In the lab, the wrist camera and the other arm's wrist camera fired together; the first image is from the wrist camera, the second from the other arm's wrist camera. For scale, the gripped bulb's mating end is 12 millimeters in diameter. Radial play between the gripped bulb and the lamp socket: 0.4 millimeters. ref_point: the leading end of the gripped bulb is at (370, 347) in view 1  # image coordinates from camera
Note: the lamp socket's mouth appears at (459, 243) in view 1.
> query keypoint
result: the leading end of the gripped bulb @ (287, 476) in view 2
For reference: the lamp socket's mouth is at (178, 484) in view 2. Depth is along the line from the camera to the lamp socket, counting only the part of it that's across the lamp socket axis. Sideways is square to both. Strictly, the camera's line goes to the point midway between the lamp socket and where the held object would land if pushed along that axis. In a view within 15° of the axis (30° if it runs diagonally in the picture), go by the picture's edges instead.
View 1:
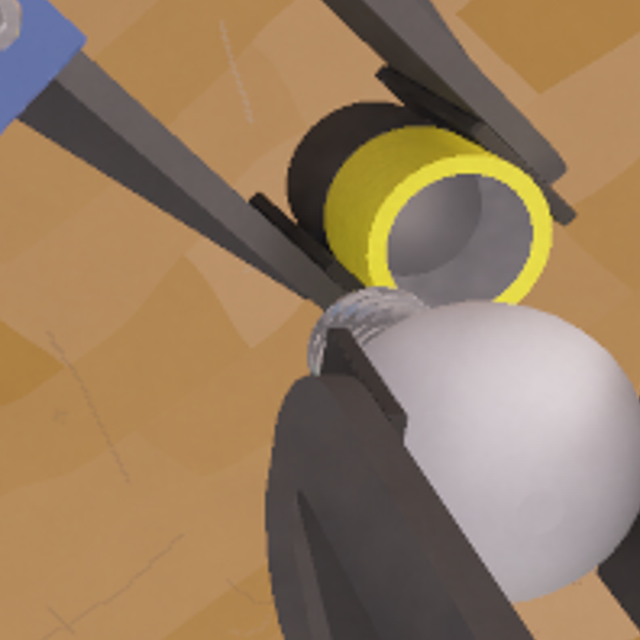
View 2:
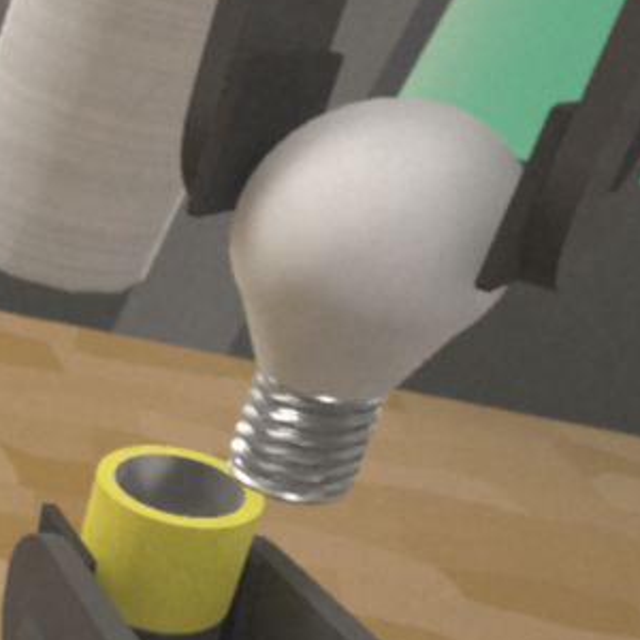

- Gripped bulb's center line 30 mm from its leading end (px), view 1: (498, 471)
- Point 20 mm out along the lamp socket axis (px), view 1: (552, 309)
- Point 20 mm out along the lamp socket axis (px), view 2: (231, 302)
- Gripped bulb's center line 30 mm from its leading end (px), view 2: (386, 190)
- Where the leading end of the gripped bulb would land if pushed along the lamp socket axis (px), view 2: (286, 478)
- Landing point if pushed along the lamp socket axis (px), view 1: (369, 346)
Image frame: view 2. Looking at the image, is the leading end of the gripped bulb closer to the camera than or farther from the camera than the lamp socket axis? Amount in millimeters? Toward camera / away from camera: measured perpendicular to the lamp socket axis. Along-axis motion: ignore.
Farther, 7.0 mm
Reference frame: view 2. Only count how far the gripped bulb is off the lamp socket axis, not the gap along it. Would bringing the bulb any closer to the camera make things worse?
No
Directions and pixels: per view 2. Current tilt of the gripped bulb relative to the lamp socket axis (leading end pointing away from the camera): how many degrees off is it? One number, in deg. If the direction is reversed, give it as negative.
0
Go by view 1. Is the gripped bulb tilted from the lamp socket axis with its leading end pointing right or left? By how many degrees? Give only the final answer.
0°
